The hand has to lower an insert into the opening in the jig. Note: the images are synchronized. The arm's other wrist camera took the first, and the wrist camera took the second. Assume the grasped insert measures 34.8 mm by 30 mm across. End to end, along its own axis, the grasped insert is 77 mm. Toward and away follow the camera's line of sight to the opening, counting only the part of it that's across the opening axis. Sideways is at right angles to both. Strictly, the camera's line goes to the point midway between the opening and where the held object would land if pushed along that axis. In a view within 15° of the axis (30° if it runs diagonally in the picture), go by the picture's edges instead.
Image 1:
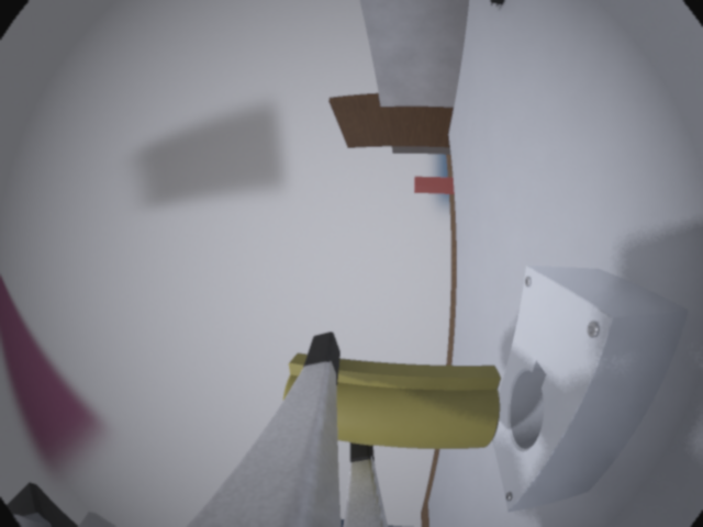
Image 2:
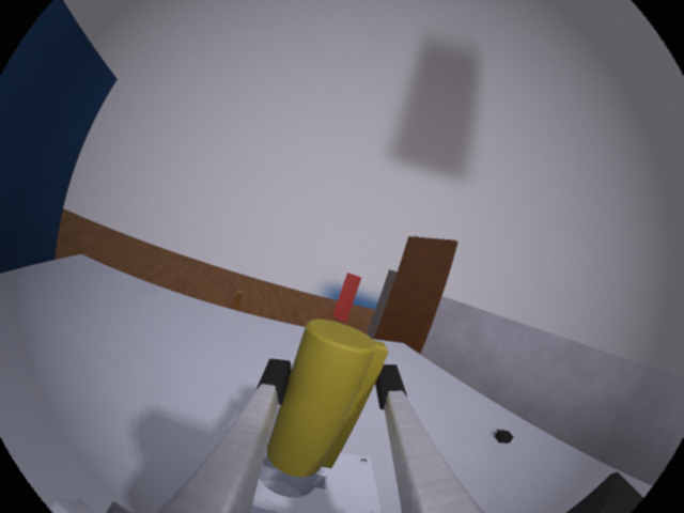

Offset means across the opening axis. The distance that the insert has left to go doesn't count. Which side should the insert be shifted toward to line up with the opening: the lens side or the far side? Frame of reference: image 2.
the lens side
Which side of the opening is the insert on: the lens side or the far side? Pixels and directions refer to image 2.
the far side
